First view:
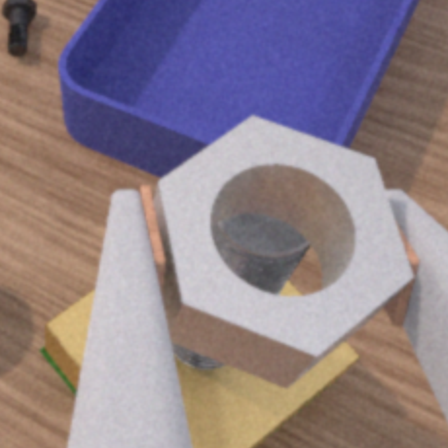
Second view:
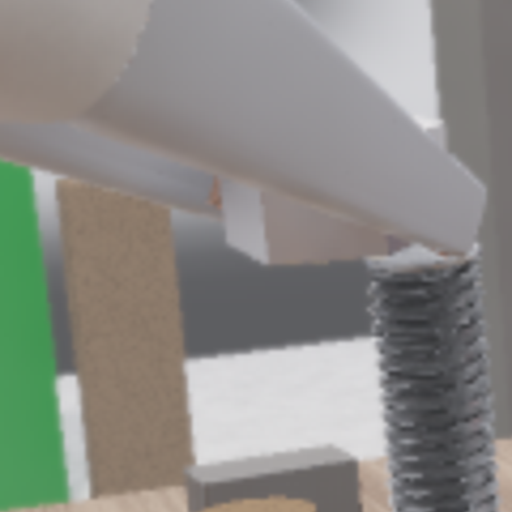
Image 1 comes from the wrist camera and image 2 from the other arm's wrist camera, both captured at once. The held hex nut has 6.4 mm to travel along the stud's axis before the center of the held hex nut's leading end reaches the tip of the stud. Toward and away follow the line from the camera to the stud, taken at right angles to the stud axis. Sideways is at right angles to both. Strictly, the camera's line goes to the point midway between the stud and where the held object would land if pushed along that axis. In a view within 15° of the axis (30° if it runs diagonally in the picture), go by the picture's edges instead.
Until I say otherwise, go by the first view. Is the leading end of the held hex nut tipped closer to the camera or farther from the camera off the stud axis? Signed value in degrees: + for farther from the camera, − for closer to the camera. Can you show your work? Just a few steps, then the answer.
Leading end at (257, 272)
20 mm back along its center line: (282, 228)
If it were straight, that would be at (282, 228)
The difference has a component of 0.0 px farther from the camera
At about 5.24 px/mm, that's 0.0 / 5.24 = 0.0 mm
Its tail end leans asin(0.0 / 20) = 0° that way
So: 0

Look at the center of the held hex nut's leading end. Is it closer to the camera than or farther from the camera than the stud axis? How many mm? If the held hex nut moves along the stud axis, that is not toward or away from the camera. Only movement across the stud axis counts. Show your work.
The first view: leading end at (257, 272), stud at (267, 202)
The second view: leading end at (339, 236), stud at (422, 249)
Let g be the gap along the axis, d the offset away from the first view's camera, and s the offset to the right in the first view
s ≈ 4.4 mm
In the first view it looks -12.7 mm out along the axis: 0.49 g + 0.87 d - 0.02 s = -12.7
In the second view it looks 3.9 mm out along the axis: 0.97 g + 0.07 d - 0.23 s = 3.9
Solving: g = 6.4 mm, d = -18.1 mm
So: Closer, 18.1 mm

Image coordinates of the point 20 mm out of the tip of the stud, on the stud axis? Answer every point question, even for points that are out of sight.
(291, 155)

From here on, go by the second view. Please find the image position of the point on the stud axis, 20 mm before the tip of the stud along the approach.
(413, 151)

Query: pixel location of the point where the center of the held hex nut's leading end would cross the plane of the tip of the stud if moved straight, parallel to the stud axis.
(342, 268)

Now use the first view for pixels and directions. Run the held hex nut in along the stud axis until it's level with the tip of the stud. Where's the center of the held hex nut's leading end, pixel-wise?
(250, 284)
